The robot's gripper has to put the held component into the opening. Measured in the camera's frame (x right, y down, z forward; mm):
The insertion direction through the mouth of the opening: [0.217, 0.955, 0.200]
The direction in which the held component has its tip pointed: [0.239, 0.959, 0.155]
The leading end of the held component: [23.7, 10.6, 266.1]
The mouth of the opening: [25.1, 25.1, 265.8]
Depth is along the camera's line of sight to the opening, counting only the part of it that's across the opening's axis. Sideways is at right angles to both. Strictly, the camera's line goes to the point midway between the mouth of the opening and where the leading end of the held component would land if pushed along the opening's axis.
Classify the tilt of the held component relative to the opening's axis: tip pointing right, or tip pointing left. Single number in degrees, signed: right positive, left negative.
1.4

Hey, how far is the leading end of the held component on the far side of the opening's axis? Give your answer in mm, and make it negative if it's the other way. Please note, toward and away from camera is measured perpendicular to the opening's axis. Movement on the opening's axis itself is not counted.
3.4

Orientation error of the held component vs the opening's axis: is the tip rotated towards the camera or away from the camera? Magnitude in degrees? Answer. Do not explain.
towards, 2.5°

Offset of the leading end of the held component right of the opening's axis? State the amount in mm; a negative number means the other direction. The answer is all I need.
1.6
